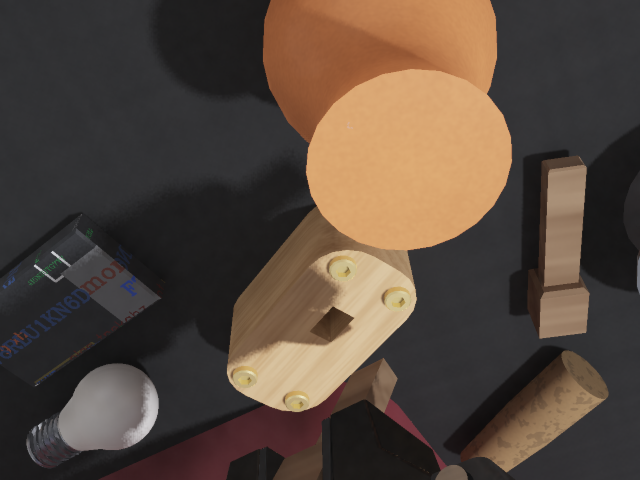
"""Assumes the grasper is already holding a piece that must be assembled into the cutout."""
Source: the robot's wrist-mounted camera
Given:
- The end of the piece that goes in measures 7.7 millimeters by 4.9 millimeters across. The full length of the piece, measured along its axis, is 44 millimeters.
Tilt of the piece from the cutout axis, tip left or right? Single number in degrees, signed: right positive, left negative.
17
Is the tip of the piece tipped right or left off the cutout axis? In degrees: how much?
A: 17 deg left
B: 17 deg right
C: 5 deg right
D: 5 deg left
B
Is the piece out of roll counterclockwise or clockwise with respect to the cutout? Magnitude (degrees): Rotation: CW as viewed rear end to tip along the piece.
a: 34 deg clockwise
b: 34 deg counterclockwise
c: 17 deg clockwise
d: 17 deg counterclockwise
c
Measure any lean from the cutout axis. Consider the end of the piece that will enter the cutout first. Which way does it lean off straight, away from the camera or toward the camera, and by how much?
Away from the camera, 17°
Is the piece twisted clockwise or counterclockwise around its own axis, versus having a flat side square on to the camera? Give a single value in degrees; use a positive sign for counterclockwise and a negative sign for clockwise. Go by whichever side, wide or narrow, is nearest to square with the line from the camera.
-35
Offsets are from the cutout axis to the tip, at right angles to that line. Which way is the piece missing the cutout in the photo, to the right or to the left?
It's missing it to the right.
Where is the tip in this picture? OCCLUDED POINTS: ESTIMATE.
(374, 374)
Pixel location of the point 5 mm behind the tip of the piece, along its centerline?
(369, 387)
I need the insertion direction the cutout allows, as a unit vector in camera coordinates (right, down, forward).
[-0.03, -0.57, 0.82]
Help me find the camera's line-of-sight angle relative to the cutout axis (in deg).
42 deg
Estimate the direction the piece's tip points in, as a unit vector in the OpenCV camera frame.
[0.29, -0.33, 0.90]
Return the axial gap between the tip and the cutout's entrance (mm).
15.4 mm
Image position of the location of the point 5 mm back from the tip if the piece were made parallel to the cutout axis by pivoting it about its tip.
(377, 394)
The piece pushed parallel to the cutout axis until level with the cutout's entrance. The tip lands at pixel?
(368, 322)
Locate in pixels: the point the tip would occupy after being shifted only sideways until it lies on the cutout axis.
(335, 377)
